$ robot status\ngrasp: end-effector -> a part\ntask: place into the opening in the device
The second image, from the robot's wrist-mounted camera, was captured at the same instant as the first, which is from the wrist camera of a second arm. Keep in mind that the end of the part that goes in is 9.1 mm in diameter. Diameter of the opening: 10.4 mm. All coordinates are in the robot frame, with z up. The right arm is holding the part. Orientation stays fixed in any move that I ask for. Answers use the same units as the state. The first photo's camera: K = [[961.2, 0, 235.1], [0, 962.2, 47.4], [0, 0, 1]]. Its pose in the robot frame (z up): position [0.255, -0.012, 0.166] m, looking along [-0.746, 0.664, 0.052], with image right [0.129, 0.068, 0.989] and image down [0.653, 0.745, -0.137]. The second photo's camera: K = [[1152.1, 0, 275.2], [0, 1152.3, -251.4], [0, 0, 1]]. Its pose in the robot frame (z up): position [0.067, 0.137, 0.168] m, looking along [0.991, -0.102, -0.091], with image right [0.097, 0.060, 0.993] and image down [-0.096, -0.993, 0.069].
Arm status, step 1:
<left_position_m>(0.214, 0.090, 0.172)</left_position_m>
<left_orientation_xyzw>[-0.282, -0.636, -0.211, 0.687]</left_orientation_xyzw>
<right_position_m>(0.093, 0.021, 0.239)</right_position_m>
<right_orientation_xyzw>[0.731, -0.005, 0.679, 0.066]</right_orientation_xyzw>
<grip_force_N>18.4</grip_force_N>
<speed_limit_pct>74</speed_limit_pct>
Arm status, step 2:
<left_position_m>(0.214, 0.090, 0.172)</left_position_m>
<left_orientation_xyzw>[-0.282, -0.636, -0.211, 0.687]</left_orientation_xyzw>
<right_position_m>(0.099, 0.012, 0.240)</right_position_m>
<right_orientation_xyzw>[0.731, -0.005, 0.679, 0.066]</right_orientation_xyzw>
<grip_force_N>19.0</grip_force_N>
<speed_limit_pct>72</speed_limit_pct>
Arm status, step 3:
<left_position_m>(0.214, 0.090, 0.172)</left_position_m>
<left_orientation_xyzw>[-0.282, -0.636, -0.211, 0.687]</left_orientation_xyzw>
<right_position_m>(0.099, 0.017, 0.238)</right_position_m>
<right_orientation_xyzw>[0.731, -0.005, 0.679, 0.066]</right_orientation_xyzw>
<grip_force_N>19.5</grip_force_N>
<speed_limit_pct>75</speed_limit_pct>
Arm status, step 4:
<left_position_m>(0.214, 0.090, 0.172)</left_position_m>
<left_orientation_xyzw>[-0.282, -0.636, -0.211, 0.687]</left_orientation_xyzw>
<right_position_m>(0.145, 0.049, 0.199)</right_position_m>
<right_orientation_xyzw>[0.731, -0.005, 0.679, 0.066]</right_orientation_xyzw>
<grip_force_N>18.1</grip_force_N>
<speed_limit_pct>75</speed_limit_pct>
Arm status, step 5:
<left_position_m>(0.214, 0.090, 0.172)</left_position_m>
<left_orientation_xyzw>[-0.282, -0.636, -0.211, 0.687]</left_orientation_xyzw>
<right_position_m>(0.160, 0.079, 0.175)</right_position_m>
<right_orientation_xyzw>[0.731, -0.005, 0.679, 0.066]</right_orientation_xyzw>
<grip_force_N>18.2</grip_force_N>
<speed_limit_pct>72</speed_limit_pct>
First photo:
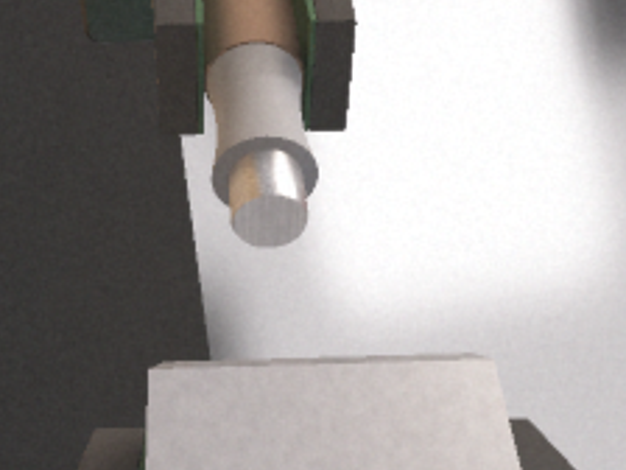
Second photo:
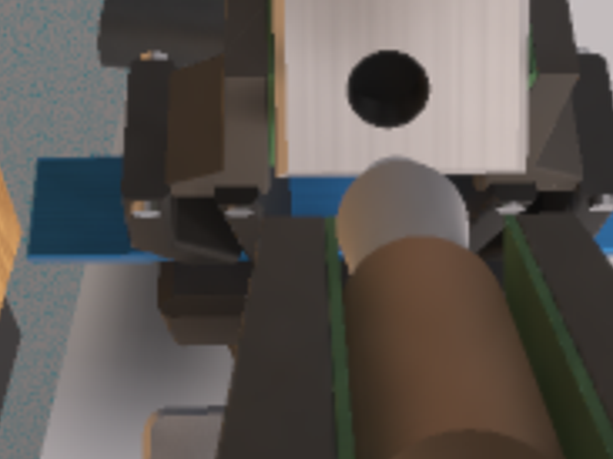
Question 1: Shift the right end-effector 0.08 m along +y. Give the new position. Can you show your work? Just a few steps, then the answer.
Now at (0.160, 0.079, 0.175)
Move by (0.000, 0.080, 0.000)
x: 0.160 + 0.000 = 0.160
y: 0.079 + 0.080 = 0.159
z: 0.175 + 0.000 = 0.175
Answer: (0.160, 0.159, 0.175)
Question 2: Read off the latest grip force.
18.2 N
